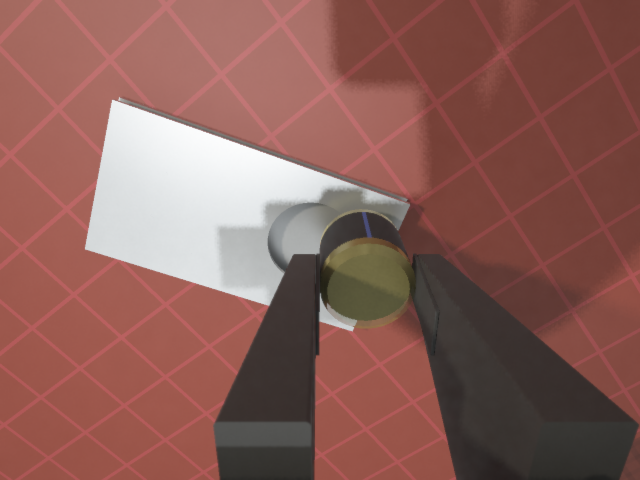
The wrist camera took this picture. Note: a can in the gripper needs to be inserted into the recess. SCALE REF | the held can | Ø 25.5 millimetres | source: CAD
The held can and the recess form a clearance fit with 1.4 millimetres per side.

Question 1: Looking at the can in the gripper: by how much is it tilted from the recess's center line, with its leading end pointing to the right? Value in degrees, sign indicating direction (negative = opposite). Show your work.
Leading end at (359, 245)
30 mm back along its center line: (368, 291)
If it were straight, that would be at (368, 291)
The difference has a component of 0.0 px to the left
At about 3.84 px/mm, that's 0.0 / 3.84 = 0.0 mm
Its rear end leans asin(0.0 / 30) = 0° that way
Answer: 0
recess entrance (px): (311, 243)
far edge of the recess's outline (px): (314, 282)
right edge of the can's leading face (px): (393, 242)
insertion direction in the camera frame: [0.00, -0.40, 0.91]
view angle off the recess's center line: 23°
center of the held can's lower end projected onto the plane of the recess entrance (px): (359, 240)
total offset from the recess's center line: 15.6 mm
